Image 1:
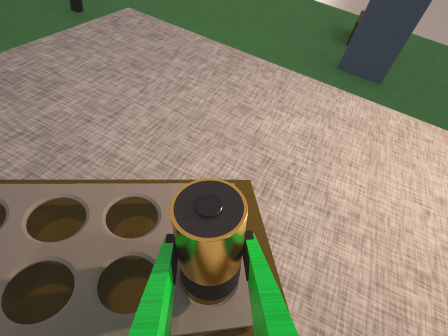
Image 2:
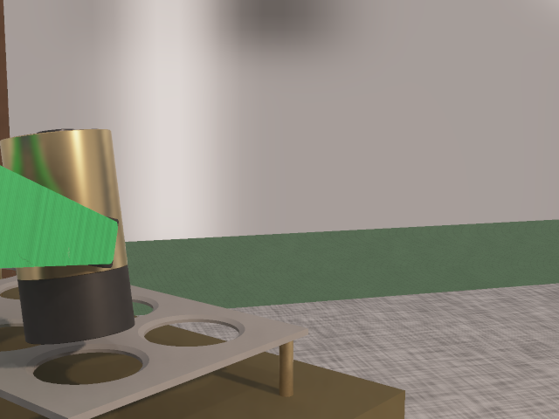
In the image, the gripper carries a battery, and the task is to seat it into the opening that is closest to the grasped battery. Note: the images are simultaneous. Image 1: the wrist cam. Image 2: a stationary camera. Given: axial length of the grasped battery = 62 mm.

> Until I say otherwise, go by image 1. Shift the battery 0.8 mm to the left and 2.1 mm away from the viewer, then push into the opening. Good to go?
No. Tilt the battery's rear end 9° to the right and 3° away from the viewer, pivoting on its lower end. Then make that move, and slide it straight in.
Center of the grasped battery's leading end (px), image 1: [210, 271]
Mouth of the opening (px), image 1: [208, 275]
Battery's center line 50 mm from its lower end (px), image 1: [209, 221]
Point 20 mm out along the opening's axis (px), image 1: [213, 259]
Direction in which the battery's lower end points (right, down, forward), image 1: [-0.02, 0.69, 0.72]
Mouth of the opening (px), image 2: [88, 362]
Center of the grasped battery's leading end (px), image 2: [81, 332]
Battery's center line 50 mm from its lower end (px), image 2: [60, 171]
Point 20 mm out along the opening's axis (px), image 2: [86, 300]
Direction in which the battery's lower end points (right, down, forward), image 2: [0.11, 0.99, 0.04]
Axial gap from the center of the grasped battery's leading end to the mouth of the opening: 10.1 mm
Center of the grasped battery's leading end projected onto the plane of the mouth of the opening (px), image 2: [82, 364]
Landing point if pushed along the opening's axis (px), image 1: [208, 278]
